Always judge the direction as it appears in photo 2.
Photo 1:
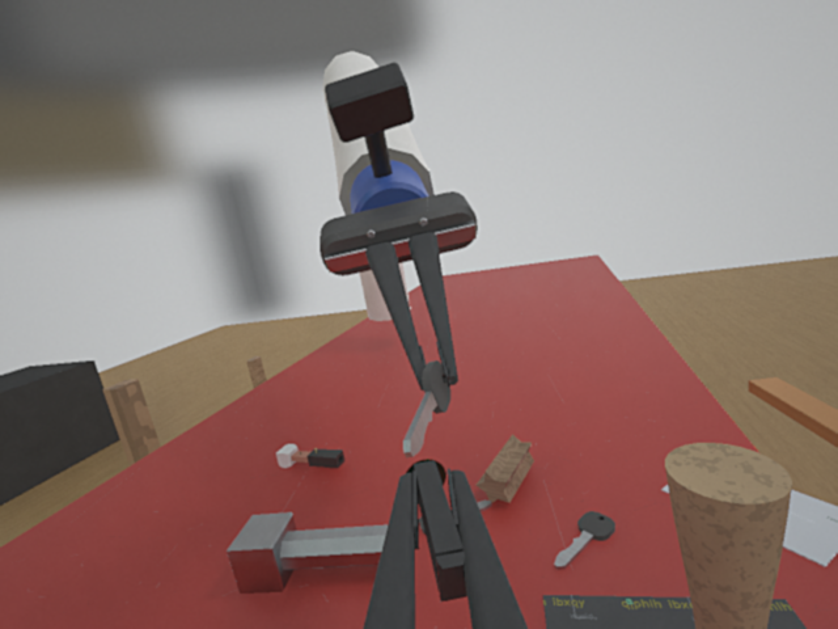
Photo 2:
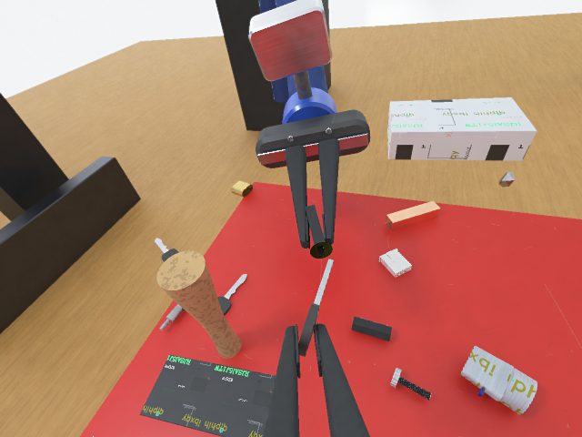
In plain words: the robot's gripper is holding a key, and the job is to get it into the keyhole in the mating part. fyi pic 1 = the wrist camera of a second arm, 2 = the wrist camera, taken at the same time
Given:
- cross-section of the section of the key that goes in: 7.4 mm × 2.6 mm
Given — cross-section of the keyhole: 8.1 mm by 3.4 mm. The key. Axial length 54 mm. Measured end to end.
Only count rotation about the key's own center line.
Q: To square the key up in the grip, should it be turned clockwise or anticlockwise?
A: anticlockwise
